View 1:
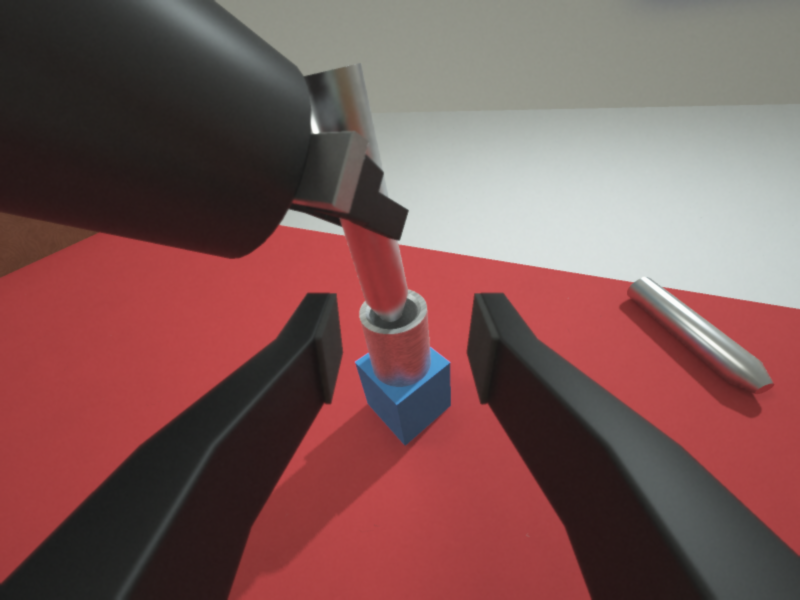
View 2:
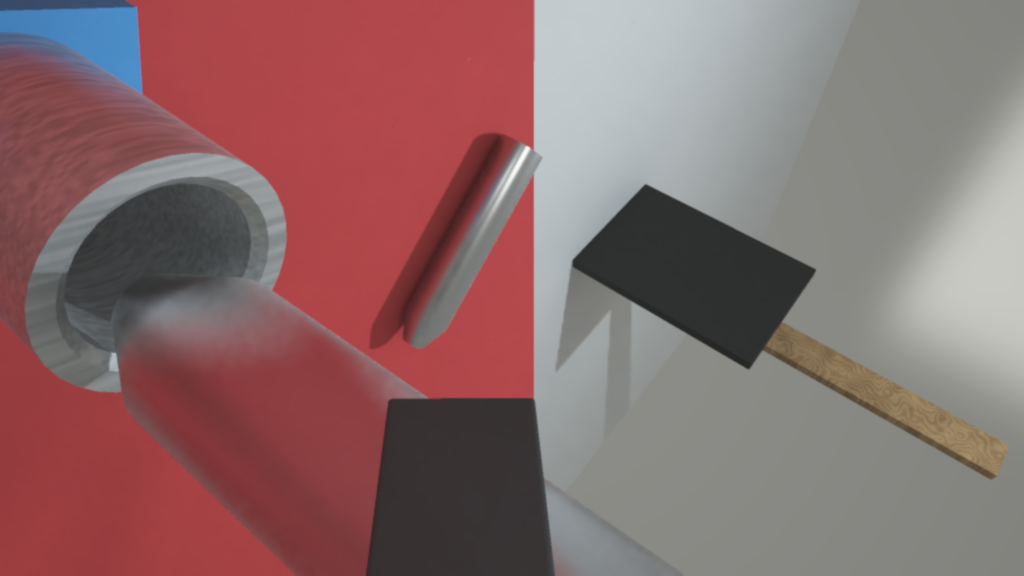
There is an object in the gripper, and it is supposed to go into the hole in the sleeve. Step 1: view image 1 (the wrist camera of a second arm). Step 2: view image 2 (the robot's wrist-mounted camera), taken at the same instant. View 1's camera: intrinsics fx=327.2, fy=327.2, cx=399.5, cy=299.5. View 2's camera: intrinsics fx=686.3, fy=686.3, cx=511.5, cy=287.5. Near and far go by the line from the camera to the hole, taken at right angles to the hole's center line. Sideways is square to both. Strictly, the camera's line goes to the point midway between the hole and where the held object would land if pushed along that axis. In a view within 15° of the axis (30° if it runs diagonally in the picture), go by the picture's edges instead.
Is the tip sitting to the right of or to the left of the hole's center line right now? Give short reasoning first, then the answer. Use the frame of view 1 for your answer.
Tip at [391, 314], hole at [392, 309]
Gap along the axis ≈ 0.7 mm
Pushed straight in, it lands at [391, 315]
Its miss has a component of 2.2 px to the left
Scale that way ≈ 1.7 px/mm
Offset = 2.2 / 1.7 = 1.3 mm
Answer: left
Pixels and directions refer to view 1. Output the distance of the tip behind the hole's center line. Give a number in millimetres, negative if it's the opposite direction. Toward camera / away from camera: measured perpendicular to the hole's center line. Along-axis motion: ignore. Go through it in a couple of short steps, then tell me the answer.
View 1: tip at [391, 314], hole at [392, 309]
View 2: tip at [153, 310], hole at [175, 278]
Let g be the gap along the axis, d the offset away from view 1's camera, and s the offset to the right in view 1
s ≈ -1.3 mm
In view 1 it looks -3.1 mm out along the axis: 0.75 g + 0.66 d = -3.1
In view 2 it looks 5.5 mm across the axis (down is positive): -0.93 d - 0.38 s = 5.5
Solving: g = 0.6 mm, d = -5.4 mm
Answer: -5.4
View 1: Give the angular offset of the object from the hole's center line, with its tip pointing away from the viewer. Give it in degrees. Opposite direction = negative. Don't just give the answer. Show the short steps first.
Tip at [391, 314]
50 mm back along its center line: [371, 237]
If it were straight, that would be at [378, 239]
The difference has a component of 2.9 px away from the viewer
At about 1.0 px/mm, that's 2.9 / 1.0 = 2.9 mm
Its back end leans asin(2.9 / 50) = 3° that way, so its tip points toward the viewer
Answer: -3
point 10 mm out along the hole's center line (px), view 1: [390, 296]
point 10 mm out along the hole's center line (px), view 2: [215, 311]
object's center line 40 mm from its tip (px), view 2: [330, 453]
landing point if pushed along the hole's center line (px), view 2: [151, 307]
